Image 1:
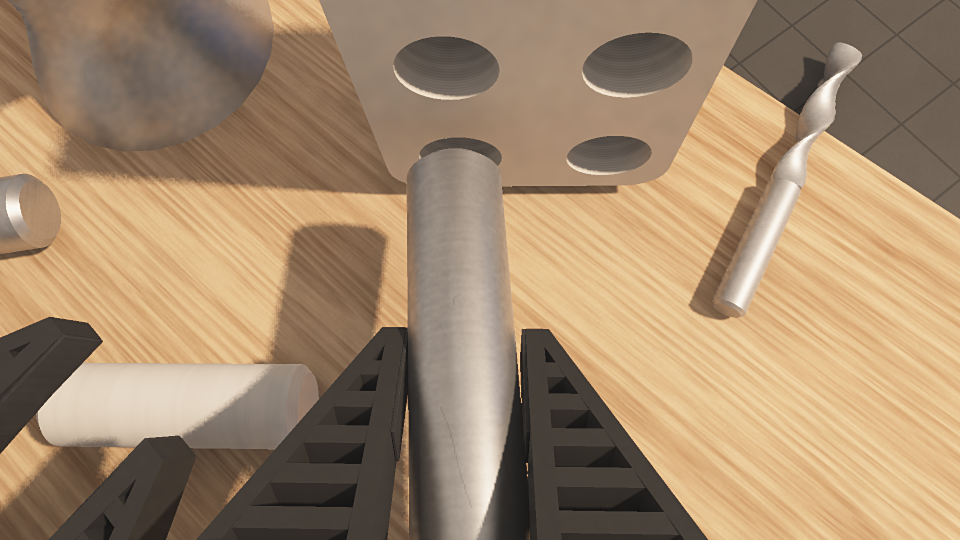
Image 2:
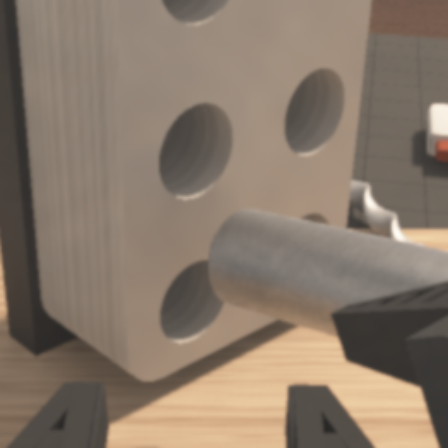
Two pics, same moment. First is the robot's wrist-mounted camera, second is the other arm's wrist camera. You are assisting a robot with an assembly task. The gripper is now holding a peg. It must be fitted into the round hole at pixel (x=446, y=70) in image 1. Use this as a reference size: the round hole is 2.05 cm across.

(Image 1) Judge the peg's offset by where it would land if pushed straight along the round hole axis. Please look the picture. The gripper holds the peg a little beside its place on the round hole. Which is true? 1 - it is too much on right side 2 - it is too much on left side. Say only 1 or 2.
1
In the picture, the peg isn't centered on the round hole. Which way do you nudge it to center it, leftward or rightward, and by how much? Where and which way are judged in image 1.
Leftward, 2.1 mm
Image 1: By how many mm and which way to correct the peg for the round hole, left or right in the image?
2.1 mm left
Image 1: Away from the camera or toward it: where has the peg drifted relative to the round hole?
Away from it
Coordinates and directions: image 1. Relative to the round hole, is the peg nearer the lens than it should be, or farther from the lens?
Farther
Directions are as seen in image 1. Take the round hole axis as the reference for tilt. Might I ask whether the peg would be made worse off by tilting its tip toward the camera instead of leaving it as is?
No
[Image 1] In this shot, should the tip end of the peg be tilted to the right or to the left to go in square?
It should be tilted to the right.
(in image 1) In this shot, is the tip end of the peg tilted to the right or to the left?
It's tilted to the left.
